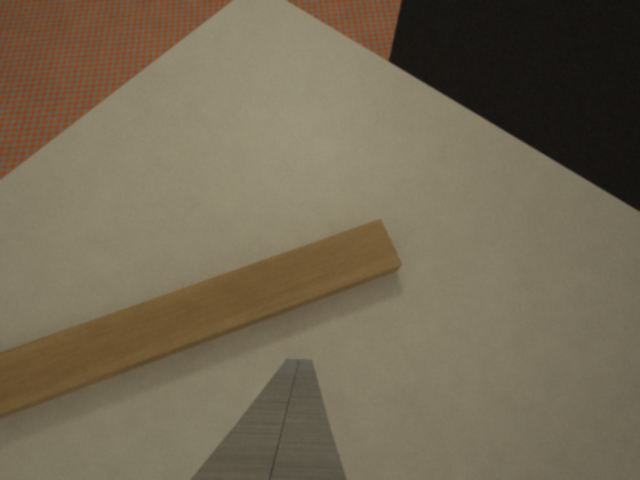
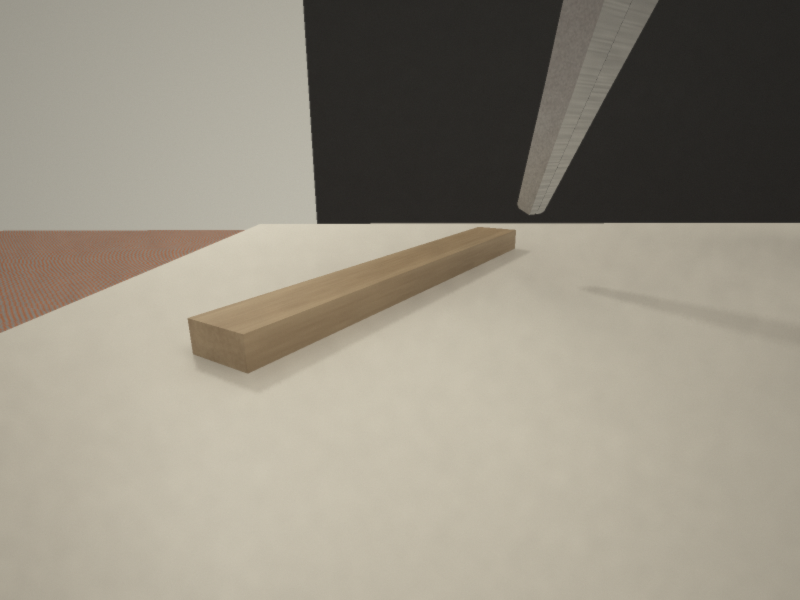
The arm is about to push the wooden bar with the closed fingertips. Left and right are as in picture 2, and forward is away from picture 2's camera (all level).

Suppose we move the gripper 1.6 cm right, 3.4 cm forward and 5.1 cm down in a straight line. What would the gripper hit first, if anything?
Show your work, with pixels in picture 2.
Path of the gripper's tip: (529, 210) to (534, 284)
Height above the table: 3.6 cm to -1.6 cm
After 4.3 cm, a finger hits the table at (532, 267).
Answer: The table
